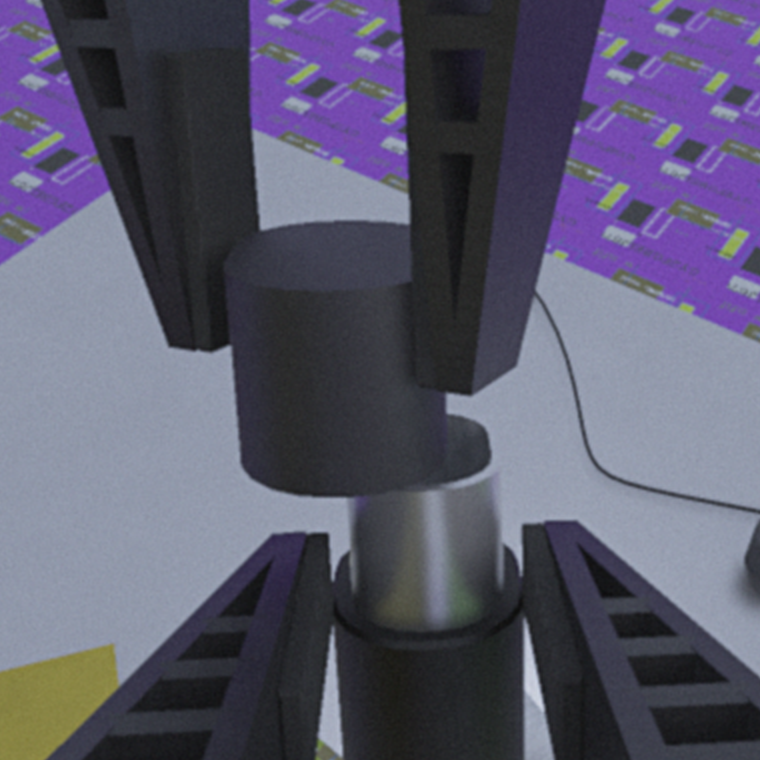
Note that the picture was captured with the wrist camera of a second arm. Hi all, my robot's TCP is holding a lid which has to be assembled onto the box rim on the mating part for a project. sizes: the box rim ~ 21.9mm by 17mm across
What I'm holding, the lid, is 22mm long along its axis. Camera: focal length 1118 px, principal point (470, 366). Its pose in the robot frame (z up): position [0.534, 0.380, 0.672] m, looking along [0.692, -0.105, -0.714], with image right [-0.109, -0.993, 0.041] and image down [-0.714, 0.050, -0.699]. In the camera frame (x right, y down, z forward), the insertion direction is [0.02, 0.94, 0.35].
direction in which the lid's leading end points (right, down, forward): [0.00, 0.93, 0.36]

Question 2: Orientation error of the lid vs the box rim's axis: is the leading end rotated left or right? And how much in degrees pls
0.9° left

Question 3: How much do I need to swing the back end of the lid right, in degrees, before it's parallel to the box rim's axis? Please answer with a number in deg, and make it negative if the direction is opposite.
-0.9
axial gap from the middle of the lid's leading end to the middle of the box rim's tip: 0 mm
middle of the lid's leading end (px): (346, 441)

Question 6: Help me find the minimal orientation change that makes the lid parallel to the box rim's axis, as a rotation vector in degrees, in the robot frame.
[-1, 1, 0]
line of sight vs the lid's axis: 65.1°

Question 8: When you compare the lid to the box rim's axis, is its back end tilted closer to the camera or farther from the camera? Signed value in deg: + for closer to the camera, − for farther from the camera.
0.9

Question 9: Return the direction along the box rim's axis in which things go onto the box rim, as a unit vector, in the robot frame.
[-0.43, -0.01, -0.90]

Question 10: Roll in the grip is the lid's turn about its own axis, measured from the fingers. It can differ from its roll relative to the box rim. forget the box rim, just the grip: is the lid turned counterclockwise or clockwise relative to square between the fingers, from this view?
counterclockwise
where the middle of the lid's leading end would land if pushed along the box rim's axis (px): (346, 445)

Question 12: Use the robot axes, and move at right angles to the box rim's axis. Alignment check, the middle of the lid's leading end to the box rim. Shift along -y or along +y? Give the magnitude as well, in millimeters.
8 mm -y
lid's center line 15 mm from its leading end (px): (340, 313)

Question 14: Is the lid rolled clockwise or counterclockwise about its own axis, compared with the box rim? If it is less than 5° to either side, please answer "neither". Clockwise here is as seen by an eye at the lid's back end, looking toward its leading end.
neither
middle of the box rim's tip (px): (422, 446)

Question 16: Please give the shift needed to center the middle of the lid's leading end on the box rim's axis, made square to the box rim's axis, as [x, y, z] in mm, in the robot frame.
[-1.5, -8.3, 0.8]
